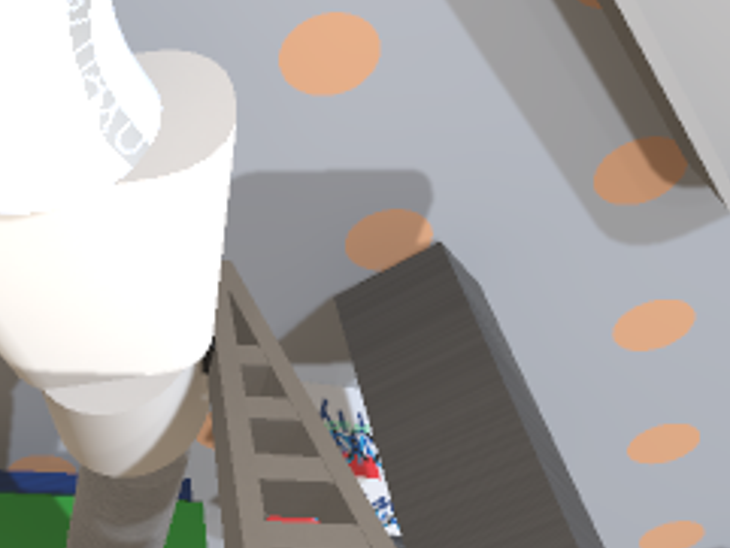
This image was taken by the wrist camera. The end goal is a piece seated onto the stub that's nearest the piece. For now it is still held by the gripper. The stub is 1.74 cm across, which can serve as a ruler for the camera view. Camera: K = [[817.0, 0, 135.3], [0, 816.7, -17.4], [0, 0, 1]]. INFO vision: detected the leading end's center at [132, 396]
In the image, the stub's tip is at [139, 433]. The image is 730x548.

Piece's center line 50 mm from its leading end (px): [59, 163]
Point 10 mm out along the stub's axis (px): [147, 396]
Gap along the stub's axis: 10 mm
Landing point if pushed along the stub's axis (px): [124, 435]
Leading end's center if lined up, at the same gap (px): [148, 395]
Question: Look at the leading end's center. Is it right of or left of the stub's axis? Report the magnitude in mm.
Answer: Left, 2 mm
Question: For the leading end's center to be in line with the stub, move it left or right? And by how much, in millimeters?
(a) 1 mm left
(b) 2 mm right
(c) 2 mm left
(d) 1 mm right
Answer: b
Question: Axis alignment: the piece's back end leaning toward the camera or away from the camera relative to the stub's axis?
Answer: Toward
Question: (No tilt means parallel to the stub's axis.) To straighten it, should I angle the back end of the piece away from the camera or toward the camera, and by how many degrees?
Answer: Away from the camera, 4.8 degrees
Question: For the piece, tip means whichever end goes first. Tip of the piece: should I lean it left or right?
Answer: Left.
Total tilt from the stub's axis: 17.9°
